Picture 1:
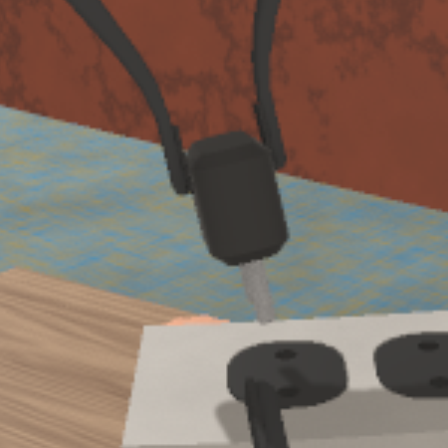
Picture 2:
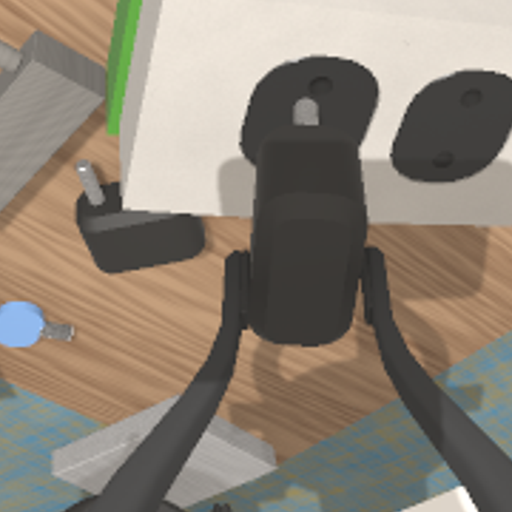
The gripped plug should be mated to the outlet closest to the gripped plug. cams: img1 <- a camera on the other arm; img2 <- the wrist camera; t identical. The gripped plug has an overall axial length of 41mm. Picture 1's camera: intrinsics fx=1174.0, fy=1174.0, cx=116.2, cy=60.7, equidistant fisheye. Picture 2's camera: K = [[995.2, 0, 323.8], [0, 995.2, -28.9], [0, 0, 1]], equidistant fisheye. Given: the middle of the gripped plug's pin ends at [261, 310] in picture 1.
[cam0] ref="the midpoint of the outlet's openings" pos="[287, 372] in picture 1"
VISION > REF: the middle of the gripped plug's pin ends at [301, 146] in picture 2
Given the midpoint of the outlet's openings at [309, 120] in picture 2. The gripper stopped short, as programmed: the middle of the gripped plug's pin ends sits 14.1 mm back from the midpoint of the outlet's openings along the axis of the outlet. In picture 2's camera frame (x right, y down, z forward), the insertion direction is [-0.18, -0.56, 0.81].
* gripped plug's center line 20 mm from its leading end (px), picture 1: [242, 230]
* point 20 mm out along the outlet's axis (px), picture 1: [284, 295]
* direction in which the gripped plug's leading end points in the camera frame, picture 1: [0.24, 0.97, 0.04]
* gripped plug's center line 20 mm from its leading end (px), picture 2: [303, 208]
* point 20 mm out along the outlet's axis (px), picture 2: [326, 187]
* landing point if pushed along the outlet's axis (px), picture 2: [290, 100]
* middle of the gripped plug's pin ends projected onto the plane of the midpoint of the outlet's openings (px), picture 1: [263, 364]

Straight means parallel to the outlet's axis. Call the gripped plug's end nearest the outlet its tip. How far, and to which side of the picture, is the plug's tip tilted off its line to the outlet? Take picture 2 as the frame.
6° to the right

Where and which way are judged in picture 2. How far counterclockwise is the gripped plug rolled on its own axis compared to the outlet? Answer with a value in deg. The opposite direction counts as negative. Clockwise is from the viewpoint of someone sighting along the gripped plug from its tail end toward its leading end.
8

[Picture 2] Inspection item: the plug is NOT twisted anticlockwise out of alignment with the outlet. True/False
False

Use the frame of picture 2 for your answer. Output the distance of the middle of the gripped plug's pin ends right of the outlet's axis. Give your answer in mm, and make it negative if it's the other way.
-3

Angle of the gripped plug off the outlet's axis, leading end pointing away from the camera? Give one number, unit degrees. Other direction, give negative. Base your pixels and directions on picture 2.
12

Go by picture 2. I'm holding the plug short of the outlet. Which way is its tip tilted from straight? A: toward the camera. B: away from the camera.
B

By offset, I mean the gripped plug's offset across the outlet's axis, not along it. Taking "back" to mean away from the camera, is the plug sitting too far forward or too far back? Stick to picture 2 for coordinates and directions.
too far forward

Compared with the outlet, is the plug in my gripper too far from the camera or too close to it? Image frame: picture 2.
It's too close to the camera.

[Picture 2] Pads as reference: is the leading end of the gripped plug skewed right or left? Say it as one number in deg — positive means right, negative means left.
0

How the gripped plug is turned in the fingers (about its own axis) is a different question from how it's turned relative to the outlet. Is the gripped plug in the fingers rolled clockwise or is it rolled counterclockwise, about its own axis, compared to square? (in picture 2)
clockwise

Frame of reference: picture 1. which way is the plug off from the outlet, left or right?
left

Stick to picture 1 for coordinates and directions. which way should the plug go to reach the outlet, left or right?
right
